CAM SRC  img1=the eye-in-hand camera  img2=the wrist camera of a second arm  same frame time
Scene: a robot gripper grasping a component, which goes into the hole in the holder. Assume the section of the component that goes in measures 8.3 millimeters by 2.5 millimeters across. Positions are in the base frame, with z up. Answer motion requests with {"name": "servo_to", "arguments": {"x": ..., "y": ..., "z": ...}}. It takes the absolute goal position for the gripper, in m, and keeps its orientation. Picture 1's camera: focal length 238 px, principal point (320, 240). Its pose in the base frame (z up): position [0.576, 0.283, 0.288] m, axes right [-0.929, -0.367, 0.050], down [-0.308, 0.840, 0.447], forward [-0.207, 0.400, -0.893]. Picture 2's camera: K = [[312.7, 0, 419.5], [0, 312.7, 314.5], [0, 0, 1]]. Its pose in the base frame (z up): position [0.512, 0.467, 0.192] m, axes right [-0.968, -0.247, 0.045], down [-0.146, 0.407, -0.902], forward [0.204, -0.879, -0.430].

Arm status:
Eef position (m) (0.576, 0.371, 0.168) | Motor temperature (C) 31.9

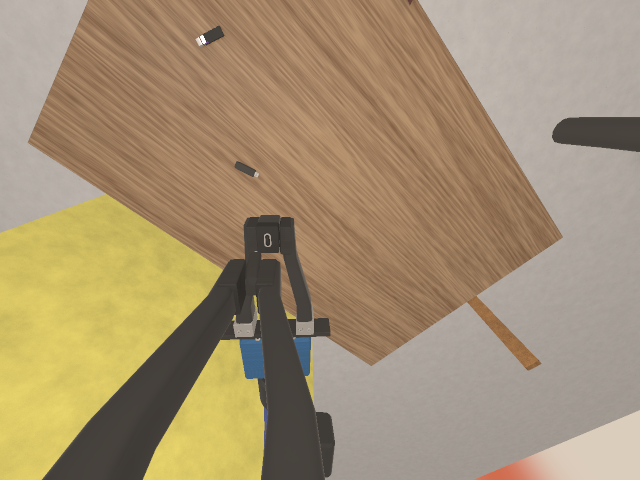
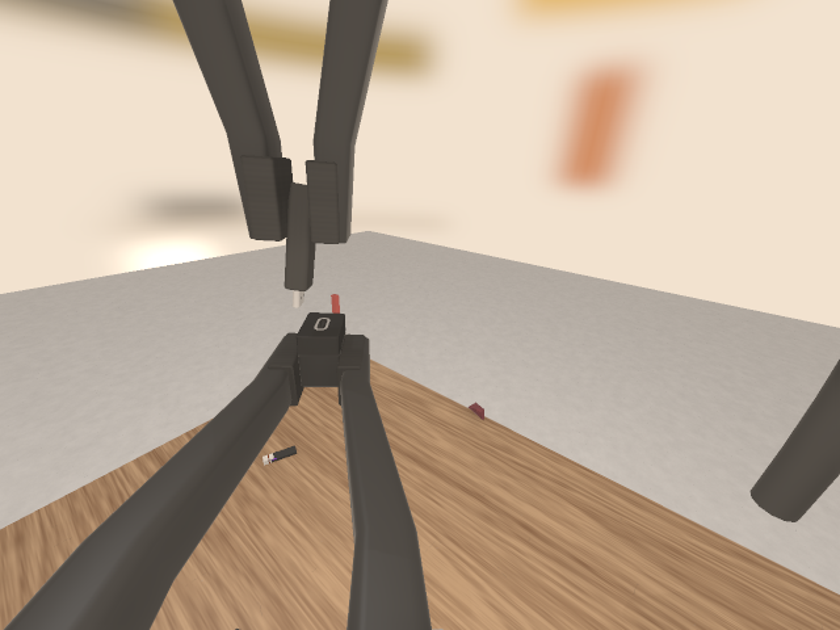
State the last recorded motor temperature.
31.9 C
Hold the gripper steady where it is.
{"name": "servo_to", "arguments": {"x": 0.576, "y": 0.371, "z": 0.168}}
